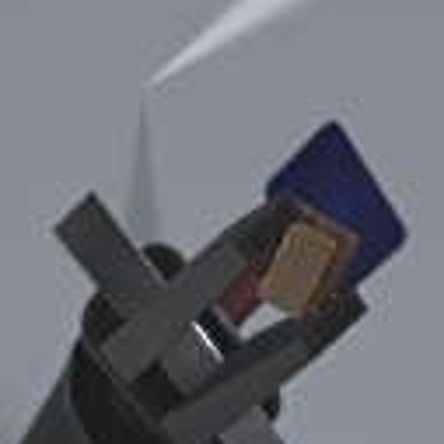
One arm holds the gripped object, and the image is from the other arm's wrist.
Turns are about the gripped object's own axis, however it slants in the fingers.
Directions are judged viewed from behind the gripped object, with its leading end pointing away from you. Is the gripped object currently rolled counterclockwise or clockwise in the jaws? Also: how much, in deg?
Clockwise, 24°
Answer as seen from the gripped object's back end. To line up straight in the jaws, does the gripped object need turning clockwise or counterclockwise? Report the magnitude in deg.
Counterclockwise, 24°
